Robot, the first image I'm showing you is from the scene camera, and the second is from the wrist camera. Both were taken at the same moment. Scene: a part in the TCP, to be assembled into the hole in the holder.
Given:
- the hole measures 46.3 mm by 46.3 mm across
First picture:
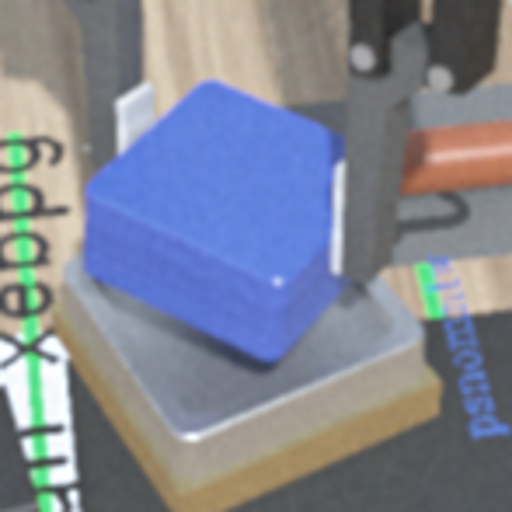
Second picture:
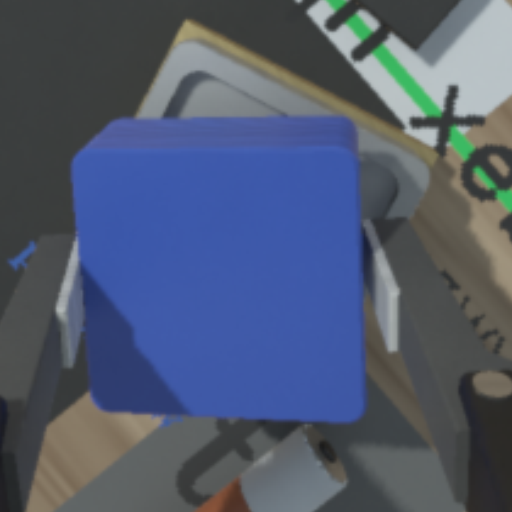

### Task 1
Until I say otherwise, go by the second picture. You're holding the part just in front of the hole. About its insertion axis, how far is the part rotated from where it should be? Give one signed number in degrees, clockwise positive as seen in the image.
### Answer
-30.0°
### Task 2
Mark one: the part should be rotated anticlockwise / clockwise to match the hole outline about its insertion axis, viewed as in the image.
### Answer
clockwise
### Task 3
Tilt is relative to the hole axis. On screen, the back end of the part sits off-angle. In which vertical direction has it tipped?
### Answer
Down
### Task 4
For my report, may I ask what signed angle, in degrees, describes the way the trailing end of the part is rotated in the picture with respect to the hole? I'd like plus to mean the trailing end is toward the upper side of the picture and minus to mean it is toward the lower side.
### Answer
-6.5°
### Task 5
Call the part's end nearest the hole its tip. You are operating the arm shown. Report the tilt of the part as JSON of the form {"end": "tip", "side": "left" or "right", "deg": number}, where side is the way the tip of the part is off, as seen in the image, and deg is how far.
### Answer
{"end": "tip", "side": "right", "deg": 3.4}
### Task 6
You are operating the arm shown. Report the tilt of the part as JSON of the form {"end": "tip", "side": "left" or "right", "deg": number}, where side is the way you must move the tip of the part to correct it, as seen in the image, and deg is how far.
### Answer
{"end": "tip", "side": "left", "deg": 3.4}
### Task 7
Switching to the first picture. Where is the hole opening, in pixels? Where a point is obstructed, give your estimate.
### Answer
[240, 298]
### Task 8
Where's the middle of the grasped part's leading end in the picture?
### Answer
[235, 255]
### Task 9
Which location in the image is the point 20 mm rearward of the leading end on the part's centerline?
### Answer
[244, 176]
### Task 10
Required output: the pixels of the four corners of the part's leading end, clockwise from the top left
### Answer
[79, 270], [201, 156], [385, 240], [273, 364]
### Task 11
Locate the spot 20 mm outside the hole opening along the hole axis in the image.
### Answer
[237, 226]
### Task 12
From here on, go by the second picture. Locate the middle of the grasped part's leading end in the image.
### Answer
[234, 237]
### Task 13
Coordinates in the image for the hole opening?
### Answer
[240, 225]
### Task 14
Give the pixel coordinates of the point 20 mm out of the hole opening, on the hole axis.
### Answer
[232, 256]
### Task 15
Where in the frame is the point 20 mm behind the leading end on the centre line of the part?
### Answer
[217, 286]
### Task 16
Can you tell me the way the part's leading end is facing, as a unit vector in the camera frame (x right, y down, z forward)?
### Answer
[0.16, -0.16, 0.97]
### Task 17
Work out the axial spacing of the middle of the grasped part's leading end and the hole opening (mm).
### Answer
13.2 mm
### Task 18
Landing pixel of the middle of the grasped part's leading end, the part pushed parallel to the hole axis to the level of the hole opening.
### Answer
[239, 219]
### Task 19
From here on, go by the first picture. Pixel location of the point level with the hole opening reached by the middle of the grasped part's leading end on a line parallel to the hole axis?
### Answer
[238, 302]
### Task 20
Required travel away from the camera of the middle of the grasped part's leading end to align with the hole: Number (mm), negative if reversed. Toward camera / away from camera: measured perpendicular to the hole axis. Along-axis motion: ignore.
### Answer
1.1
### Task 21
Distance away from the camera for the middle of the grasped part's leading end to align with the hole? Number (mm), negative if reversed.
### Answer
1.1
